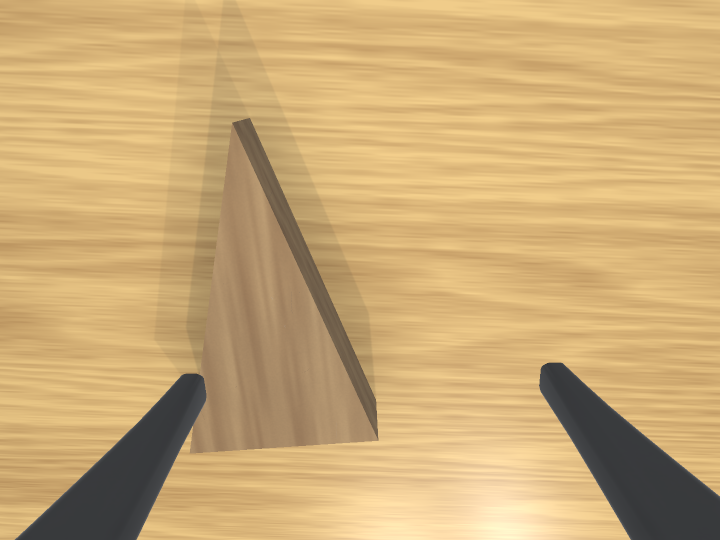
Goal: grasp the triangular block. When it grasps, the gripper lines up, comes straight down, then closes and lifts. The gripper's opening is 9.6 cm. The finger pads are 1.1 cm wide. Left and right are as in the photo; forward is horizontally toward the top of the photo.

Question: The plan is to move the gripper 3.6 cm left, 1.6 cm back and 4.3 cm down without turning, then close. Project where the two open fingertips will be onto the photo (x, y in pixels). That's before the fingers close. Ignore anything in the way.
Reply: (147, 360) and (401, 352)

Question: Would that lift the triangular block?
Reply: No.
